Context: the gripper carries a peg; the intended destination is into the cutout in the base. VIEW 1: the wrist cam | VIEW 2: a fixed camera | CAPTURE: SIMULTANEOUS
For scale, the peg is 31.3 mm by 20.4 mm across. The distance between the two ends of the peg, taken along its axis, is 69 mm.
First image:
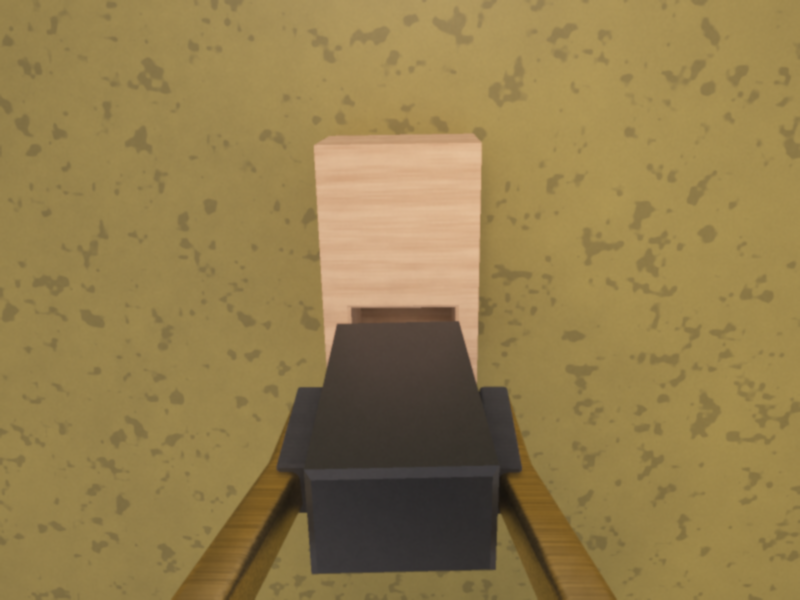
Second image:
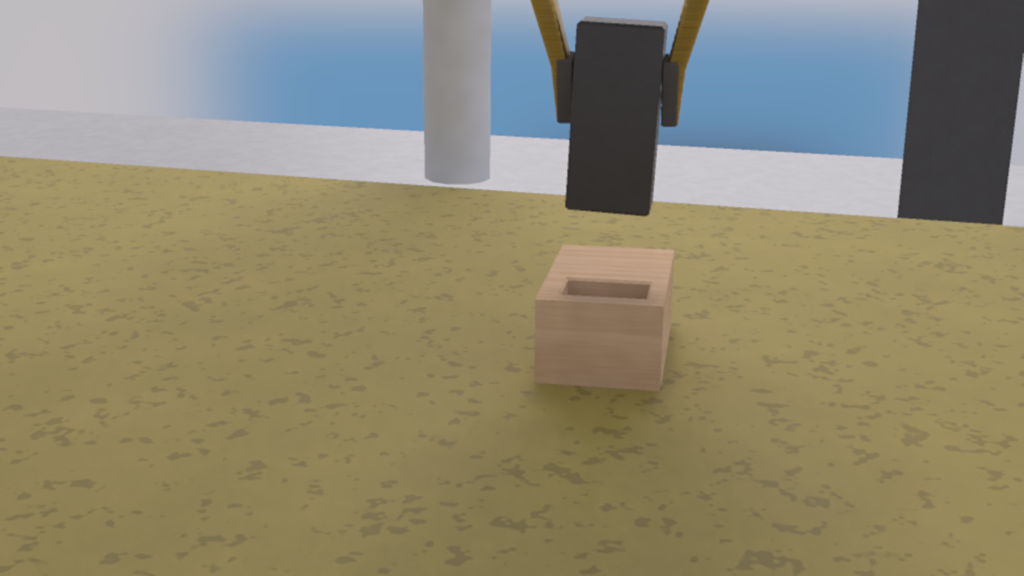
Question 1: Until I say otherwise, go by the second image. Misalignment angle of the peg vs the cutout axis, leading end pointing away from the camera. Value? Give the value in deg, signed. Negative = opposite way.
0
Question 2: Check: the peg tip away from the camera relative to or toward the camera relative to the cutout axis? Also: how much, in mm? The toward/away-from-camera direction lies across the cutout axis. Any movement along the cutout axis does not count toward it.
7.2 mm away
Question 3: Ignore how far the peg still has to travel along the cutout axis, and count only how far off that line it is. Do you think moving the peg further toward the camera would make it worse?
No
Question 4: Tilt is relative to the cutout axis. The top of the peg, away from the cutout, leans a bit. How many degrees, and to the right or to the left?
3° to the right
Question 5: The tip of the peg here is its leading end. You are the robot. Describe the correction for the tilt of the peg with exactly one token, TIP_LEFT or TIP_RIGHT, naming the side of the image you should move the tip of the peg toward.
TIP_RIGHT
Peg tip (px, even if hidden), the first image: (398,357)
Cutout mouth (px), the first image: (403,340)
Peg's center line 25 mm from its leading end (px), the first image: (399,401)
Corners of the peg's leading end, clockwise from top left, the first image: (342,326), (454,324), (453,387), (345,389)
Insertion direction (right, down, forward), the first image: [0.03, -0.32, 0.95]
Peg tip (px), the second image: (609,207)
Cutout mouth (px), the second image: (606,287)
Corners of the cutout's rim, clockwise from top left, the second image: (567,277), (650,282), (646,298), (560,293)
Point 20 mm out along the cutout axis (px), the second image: (607,236)
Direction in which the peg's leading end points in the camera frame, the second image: [-0.05, 0.95, 0.30]
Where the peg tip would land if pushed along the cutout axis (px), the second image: (607,282)
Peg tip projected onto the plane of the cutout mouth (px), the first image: (402,318)
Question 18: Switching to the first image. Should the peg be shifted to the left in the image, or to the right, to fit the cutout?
It should be shifted to the right.
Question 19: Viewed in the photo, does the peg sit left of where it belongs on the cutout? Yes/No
Yes
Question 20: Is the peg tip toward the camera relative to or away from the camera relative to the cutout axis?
Toward
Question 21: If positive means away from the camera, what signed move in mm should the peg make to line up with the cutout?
+7.1 mm
